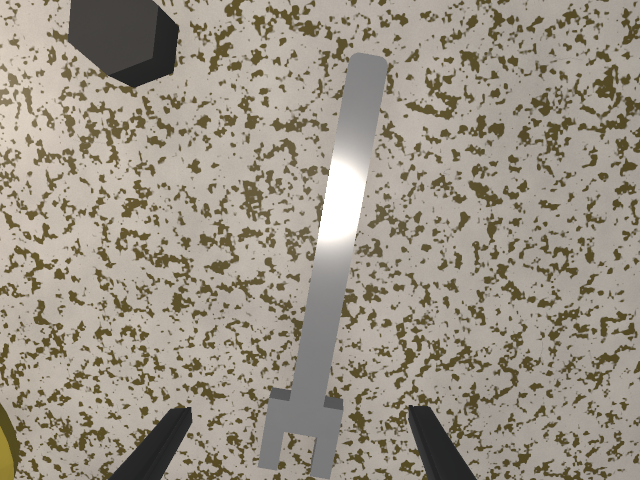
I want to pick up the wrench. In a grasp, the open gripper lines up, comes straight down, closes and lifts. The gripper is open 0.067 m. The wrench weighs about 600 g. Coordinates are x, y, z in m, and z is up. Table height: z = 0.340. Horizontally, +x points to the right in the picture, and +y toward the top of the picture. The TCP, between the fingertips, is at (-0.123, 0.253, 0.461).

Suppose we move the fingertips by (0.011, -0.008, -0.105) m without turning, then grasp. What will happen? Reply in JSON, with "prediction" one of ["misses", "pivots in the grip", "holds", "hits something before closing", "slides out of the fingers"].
{"prediction": "misses"}

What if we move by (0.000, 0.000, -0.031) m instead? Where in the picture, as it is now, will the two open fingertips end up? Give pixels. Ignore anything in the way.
(219, 366) and (391, 365)

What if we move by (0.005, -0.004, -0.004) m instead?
(213, 418) and (421, 416)

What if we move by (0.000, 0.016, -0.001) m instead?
(191, 364) and (409, 362)

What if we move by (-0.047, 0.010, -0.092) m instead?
(164, 294) and (286, 293)
